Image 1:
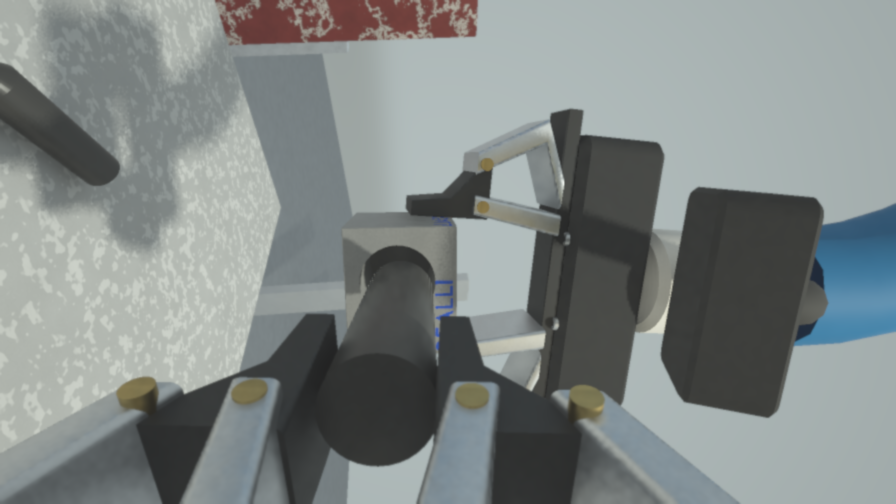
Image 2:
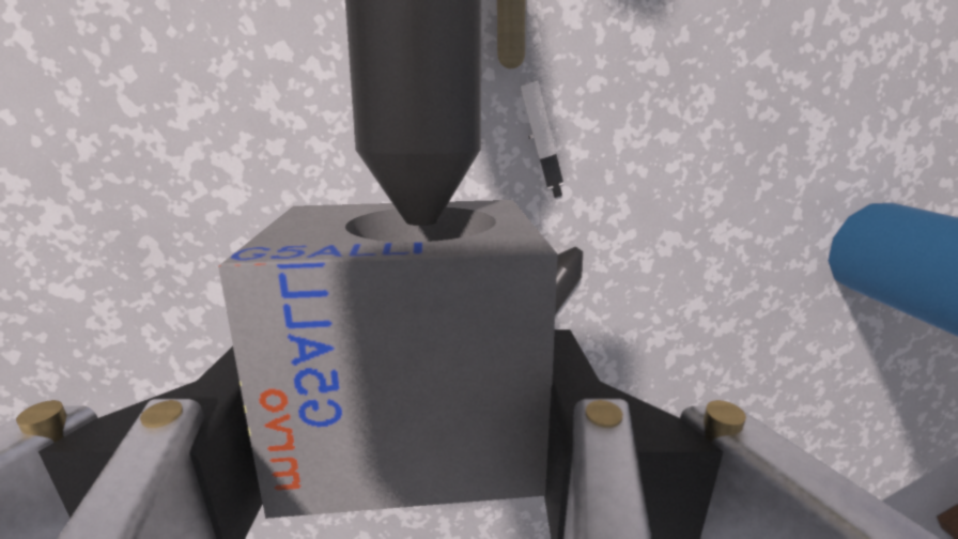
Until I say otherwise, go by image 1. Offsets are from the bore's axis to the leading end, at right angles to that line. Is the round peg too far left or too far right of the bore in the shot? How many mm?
Right, 2 mm

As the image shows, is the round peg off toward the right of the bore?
Yes

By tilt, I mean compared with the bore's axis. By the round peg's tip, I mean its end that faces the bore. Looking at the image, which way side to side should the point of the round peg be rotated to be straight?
Left
